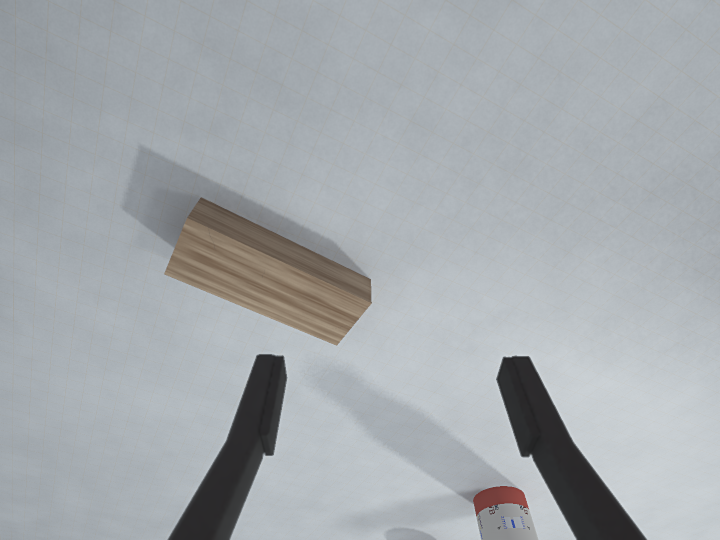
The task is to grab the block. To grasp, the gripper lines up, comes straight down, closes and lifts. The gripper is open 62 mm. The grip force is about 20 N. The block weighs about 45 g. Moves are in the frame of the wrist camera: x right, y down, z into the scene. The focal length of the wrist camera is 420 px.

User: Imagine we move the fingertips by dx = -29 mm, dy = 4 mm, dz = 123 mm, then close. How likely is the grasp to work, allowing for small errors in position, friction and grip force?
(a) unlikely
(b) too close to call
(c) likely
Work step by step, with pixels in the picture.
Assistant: Open fingertips: [273, 324] and [379, 324]
Their height above the table: 9 mm
Way in: clear.
The fingers overlap it by 12 mm from their tips.
They meet a corner or a slope.
That's too steep for friction to hold.
Answer: a

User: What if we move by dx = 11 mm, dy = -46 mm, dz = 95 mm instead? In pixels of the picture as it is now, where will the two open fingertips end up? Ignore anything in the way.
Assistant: [339, 234] and [459, 235]

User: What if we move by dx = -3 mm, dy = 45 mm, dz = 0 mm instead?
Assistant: [277, 522] and [489, 523]
